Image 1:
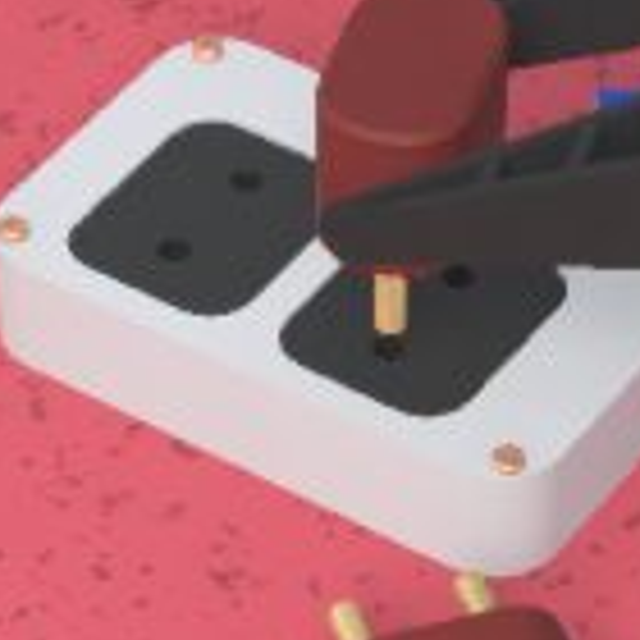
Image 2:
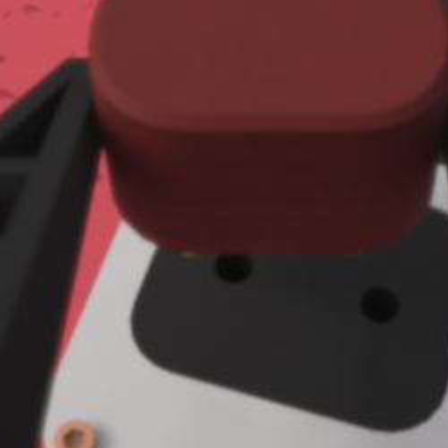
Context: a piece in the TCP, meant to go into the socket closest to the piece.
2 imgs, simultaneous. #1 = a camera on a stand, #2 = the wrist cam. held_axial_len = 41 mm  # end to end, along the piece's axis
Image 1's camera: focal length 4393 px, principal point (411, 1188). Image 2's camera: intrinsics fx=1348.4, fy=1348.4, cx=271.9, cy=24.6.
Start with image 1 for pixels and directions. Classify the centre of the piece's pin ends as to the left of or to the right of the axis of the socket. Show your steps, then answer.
Tip at (409, 283), socket at (424, 312)
Gap along the axis ≈ 8.7 mm
Pushed straight in, it lands at (408, 329)
Its miss has a component of 15.1 px to the left
Scale that way ≈ 6.79 px/mm
Offset = 15.1 / 6.79 = 2.2 mm
Answer: left

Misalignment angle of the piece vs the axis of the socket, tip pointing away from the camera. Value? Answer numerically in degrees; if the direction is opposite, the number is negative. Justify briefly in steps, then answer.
If it were straight, the piece would be seen about 49° from end-on
It's seen about 49° from end-on
Its back end leans 49 - 49 = 0°
Answer: 0

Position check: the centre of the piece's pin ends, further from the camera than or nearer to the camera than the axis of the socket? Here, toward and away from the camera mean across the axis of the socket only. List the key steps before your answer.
Image 1: tip at (409, 283), socket at (424, 312)
Image 2: tip at (272, 242), socket at (306, 285)
Let g be the gap along the axis, d the offset away from image 1's camera, and s the offset to the right in image 1
s ≈ -2.2 mm
In image 1 it looks 4.0 mm out along the axis: 0.75 g + 0.66 d = 4.0
In image 2 it looks -4.3 mm across the axis (right is positive): 0.95 d + 0.32 s = -4.3
Solving: g = 8.7 mm, d = -3.8 mm
Answer: nearer

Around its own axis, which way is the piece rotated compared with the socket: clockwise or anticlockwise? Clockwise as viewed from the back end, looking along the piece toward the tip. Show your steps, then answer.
Across its tip, its midline runs from (395, 280) to (423, 286)
Matched to the socket, that would run from (397, 278) to (421, 289)
So it's rolled about 17° anticlockwise
Answer: anticlockwise
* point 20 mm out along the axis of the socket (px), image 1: (426, 206)
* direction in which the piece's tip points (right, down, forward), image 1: [-0.01, 0.60, 0.80]
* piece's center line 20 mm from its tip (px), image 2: (272, 150)
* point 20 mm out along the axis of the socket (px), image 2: (309, 201)
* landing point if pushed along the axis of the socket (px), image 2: (272, 277)
